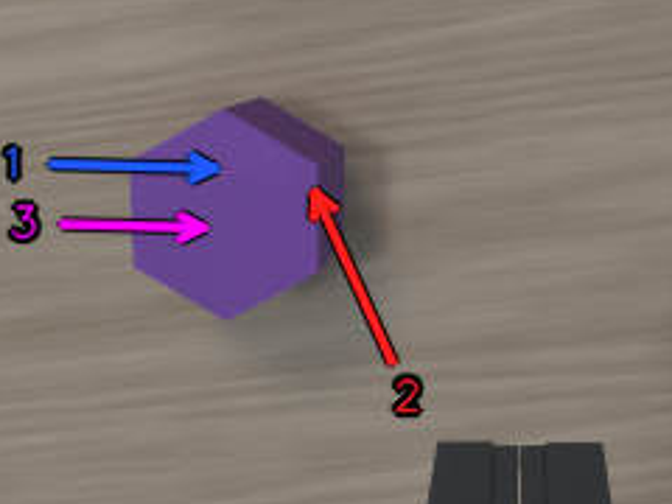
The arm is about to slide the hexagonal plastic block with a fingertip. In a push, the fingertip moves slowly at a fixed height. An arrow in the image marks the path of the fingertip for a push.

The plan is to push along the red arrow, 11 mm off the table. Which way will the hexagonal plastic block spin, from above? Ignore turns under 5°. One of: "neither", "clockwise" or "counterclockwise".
counterclockwise
